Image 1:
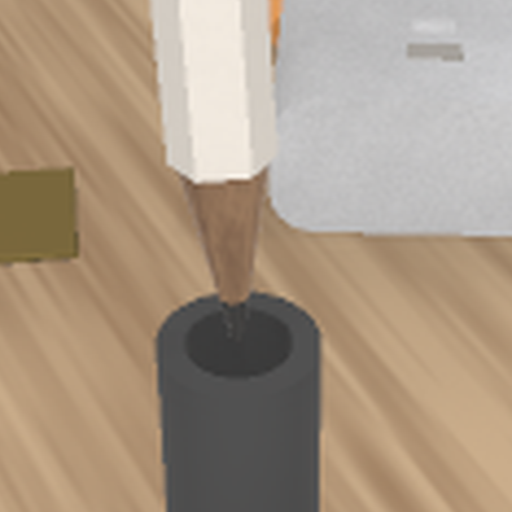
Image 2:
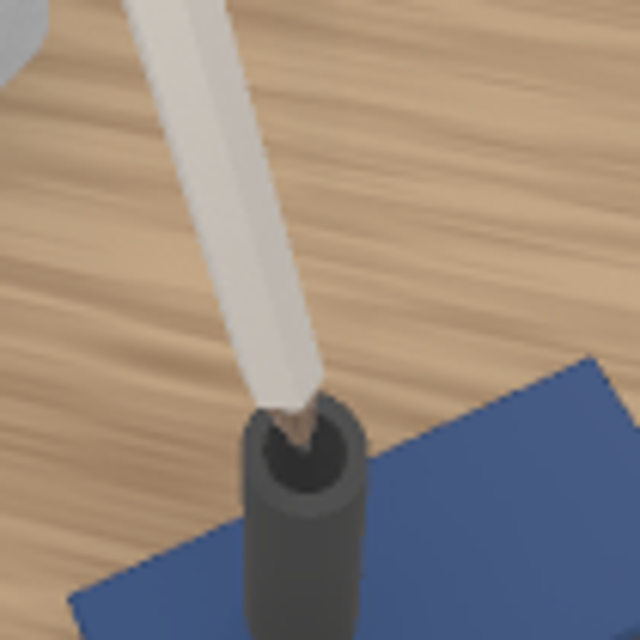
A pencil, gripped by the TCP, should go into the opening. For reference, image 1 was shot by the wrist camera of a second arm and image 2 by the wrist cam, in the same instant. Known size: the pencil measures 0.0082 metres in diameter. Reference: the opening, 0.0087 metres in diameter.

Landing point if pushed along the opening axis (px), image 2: (305, 452)
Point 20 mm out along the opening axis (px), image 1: (233, 127)
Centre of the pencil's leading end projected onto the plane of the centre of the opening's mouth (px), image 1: (237, 343)
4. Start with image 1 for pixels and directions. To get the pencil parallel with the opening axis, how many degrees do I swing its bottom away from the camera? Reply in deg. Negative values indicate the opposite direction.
8
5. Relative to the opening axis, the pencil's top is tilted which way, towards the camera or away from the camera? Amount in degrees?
Away, 8 degrees
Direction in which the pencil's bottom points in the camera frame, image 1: [0.08, 0.82, 0.57]
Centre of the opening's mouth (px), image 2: (305, 451)
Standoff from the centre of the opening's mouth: 0.5 mm
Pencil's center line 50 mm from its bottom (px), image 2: (224, 177)
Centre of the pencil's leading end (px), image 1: (237, 338)
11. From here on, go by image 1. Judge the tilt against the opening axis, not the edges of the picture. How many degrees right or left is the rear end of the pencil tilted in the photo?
3° left.
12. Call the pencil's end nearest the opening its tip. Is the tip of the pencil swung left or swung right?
It's swung right.
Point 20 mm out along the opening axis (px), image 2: (307, 361)
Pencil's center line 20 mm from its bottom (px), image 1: (217, 102)
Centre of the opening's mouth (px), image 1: (238, 342)
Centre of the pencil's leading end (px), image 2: (305, 450)
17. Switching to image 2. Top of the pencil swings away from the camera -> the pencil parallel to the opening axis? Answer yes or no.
No
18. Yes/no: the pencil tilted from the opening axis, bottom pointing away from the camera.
No
